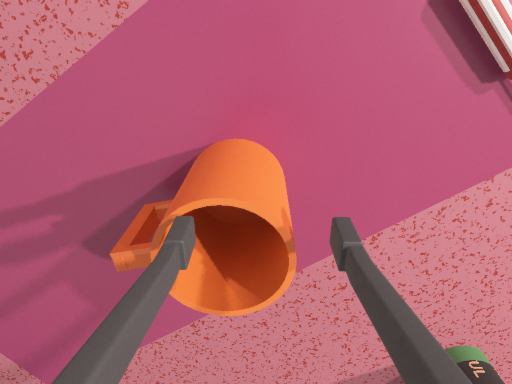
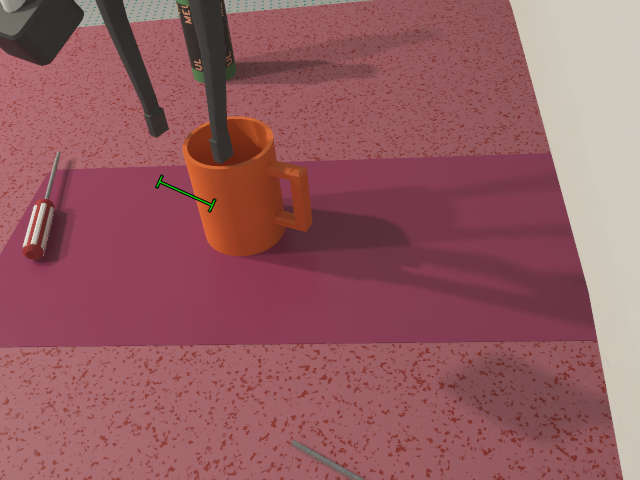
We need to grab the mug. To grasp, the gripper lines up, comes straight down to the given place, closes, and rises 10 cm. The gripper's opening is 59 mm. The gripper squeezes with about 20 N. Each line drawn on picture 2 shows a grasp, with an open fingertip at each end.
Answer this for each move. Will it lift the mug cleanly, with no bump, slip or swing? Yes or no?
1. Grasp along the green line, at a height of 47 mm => No
